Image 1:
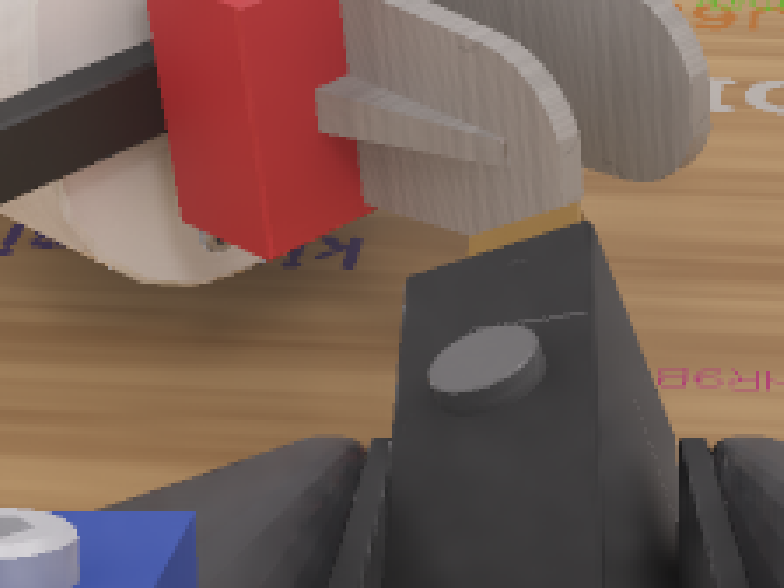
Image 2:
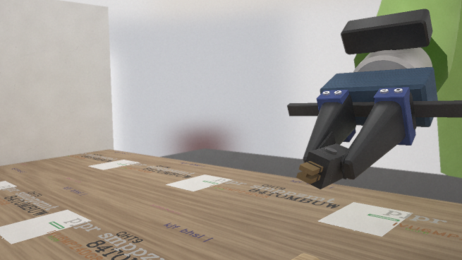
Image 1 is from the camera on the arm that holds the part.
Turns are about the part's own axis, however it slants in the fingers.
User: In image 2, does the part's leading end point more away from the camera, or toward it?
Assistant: toward

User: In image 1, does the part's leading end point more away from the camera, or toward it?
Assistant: away

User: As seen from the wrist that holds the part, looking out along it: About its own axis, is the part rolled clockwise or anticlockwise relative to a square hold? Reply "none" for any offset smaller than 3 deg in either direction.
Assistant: anticlockwise

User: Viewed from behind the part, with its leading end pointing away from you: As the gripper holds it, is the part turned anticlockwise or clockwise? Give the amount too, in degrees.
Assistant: 20 deg anticlockwise

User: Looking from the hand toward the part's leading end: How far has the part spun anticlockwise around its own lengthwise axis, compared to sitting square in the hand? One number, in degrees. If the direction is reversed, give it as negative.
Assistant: 20

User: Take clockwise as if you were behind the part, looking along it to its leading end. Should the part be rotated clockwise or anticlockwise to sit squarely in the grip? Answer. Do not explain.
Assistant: clockwise
